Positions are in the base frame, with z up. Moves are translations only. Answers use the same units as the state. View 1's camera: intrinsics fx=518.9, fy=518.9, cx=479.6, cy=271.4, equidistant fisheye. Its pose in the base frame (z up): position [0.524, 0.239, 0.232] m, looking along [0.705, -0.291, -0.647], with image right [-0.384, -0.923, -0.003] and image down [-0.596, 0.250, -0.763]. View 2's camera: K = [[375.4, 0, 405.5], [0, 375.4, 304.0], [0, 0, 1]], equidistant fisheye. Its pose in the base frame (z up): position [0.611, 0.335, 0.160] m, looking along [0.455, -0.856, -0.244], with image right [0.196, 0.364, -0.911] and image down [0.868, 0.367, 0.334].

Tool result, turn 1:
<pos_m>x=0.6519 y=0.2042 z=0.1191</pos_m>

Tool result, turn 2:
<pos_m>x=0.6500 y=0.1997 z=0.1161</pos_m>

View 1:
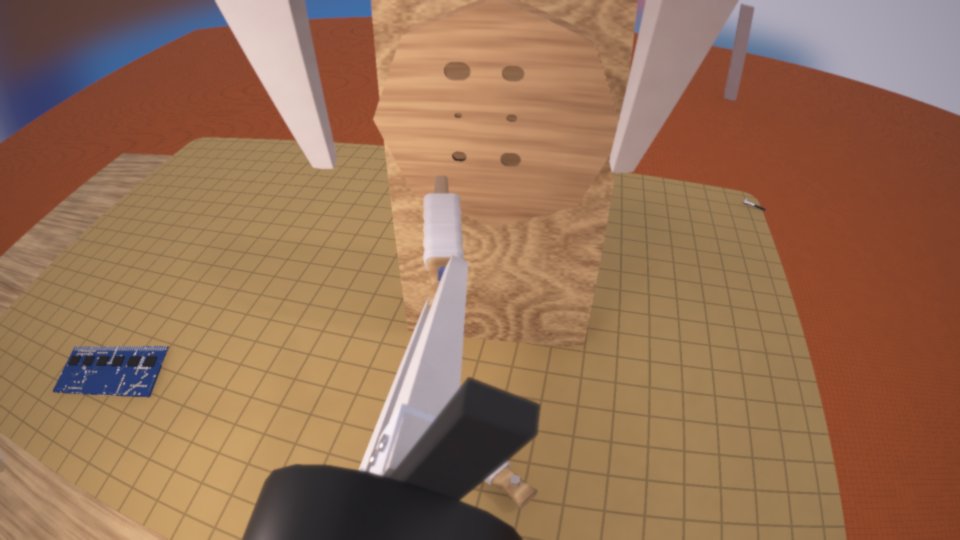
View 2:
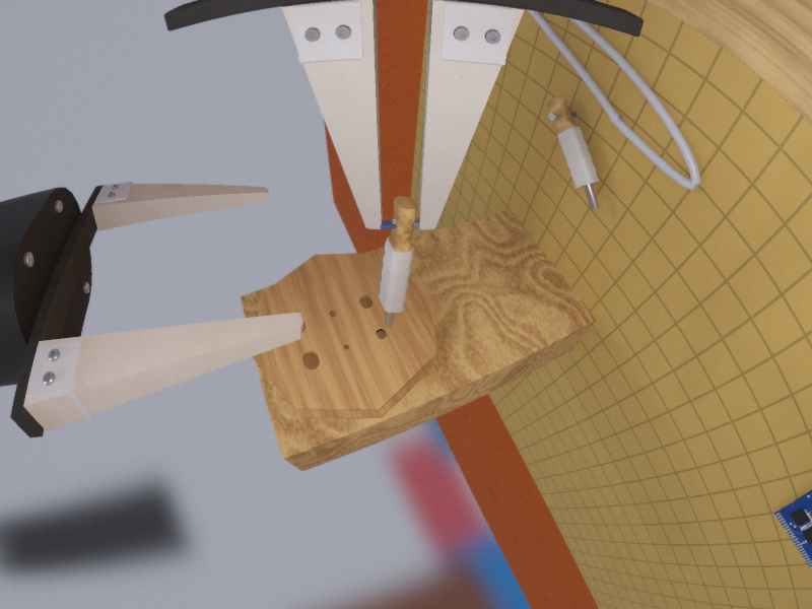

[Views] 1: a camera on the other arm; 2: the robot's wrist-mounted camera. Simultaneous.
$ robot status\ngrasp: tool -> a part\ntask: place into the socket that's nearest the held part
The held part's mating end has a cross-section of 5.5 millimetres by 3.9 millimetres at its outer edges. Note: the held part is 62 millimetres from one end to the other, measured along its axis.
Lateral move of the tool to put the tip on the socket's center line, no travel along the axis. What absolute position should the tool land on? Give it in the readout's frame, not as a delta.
x=0.6476 y=0.1956 z=0.1184

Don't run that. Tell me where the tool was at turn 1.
x=0.6519 y=0.2042 z=0.1191

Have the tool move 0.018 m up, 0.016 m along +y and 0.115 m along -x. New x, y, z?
x=0.5350 y=0.2157 z=0.1341
